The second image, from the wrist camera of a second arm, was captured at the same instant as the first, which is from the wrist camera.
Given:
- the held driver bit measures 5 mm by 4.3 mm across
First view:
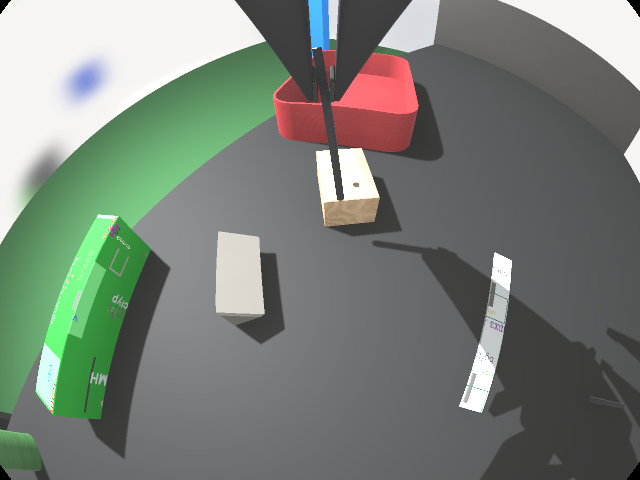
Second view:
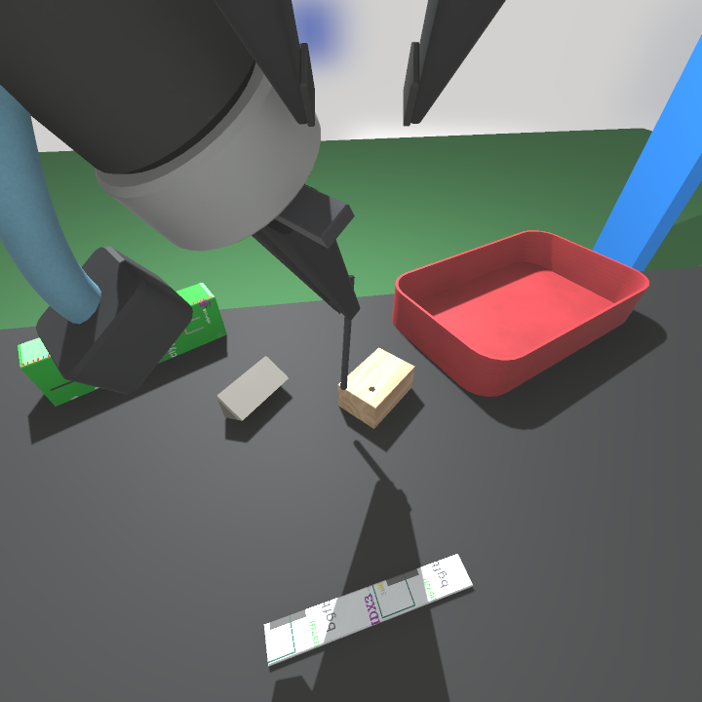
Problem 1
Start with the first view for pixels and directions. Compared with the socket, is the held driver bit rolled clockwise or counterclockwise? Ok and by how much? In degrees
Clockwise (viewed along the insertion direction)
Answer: Can't tell exactly from this view: probably between 26° clockwise and 13° counterclockwise. A closer look or another angle would help.
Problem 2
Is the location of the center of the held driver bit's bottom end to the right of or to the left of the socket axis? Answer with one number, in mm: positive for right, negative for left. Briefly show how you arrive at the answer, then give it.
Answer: Tip at (340, 198), socket at (356, 184)
Gap along the axis ≈ 6.5 mm
Pushed straight in, it lands at (340, 206)
Its miss has a component of 14.6 px left
Scale that way ≈ 1.58 px/mm
Offset = 14.6 / 1.58 = 9.2 mm
Answer: -9.2
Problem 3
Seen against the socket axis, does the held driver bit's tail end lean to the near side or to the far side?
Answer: far side
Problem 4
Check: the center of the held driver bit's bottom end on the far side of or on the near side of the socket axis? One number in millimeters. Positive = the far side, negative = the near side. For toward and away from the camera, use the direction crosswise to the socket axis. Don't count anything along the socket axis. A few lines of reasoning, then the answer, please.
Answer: The first view: tip at (340, 198), socket at (356, 184)
The second view: tip at (343, 388), socket at (372, 389)
Let g be the gap along the axis, d the offset away from the first view's camera, and s the offset to the right in the first view
s ≈ -9.3 mm
In the first view it looks -9.2 mm out along the axis: 0.72 g + 0.69 d + 0.03 s = -9.2
In the second view it looks -20.7 mm across the axis (right is positive): 0.73 d + 0.68 s = -20.7
Solving: g = 6.5 mm, d = -19.7 mm
Answer: -19.7
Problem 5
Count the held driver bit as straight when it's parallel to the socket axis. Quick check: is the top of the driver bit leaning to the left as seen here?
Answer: Yes.
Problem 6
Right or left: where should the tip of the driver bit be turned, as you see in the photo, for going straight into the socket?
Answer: left
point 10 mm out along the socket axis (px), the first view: (357, 173)
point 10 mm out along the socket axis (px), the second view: (372, 380)
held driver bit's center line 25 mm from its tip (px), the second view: (345, 359)
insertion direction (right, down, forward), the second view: [0.00, 0.73, 0.69]
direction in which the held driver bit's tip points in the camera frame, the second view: [-0.06, 0.87, 0.49]
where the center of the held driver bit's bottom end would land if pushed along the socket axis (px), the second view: (343, 394)
